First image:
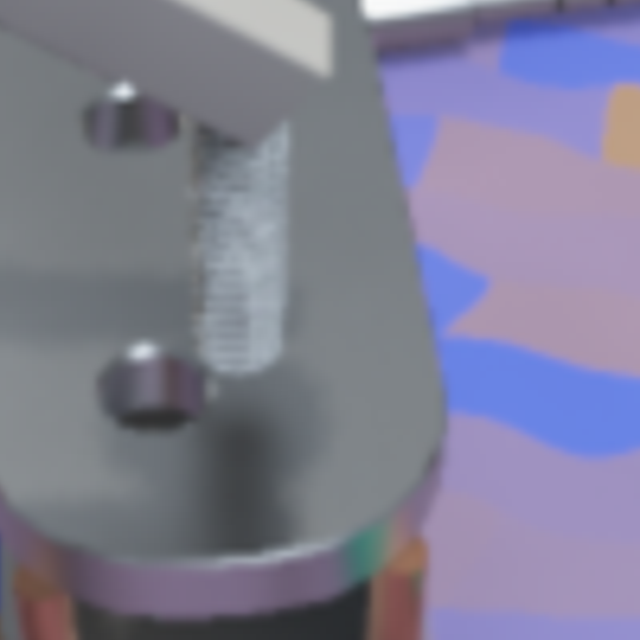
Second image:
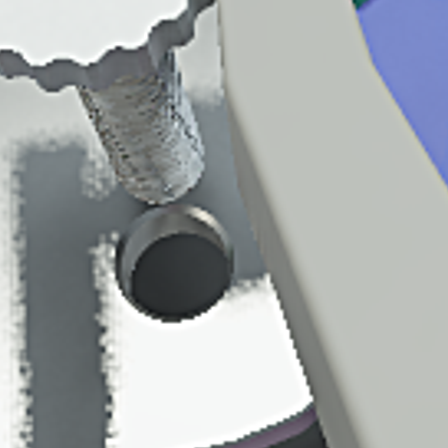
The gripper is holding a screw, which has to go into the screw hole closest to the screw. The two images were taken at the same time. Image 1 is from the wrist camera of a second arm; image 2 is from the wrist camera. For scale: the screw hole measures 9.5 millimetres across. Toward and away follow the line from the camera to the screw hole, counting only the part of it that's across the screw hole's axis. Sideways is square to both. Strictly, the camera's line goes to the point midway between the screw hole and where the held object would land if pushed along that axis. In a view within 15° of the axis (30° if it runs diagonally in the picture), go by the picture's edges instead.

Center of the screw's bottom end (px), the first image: (238, 343)
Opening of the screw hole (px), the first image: (153, 388)
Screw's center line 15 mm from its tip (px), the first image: (237, 215)
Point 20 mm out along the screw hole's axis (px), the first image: (145, 225)
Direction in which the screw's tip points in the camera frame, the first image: [-0.02, 0.64, 0.76]
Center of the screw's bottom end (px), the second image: (160, 160)
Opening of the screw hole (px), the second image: (174, 263)
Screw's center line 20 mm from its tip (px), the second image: (130, 84)
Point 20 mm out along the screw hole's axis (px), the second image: (150, 200)
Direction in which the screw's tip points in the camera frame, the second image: [0.06, 0.38, 0.92]
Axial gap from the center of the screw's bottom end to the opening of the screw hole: 6.1 mm
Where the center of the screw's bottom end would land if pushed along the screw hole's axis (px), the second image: (166, 180)
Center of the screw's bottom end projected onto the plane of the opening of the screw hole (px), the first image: (238, 390)
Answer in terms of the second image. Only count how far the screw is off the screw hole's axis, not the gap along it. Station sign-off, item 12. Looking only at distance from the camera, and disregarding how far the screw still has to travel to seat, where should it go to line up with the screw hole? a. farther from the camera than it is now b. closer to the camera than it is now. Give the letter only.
b
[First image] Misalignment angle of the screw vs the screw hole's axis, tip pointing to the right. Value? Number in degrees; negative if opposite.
0
